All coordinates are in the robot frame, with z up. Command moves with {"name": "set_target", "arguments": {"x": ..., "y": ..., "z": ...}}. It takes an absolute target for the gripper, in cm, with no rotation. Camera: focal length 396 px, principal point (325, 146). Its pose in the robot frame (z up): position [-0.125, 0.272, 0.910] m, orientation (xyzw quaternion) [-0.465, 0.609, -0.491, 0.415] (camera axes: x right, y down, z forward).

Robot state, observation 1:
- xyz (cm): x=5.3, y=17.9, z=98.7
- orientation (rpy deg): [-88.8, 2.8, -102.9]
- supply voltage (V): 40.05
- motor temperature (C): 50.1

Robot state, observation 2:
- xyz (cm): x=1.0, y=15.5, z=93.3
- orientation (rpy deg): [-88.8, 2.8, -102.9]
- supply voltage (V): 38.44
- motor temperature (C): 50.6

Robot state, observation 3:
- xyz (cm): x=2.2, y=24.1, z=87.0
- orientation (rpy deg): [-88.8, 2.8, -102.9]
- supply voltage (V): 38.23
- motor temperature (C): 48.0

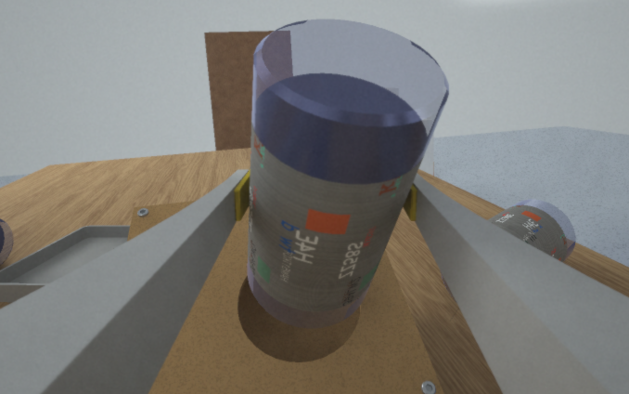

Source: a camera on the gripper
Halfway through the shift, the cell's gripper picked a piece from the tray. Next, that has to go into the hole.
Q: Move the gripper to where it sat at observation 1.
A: {"name": "set_target", "arguments": {"x": 5.3, "y": 17.9, "z": 98.7}}
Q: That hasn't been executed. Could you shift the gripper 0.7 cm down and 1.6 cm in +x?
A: {"name": "set_target", "arguments": {"x": 3.8, "y": 24.1, "z": 86.3}}
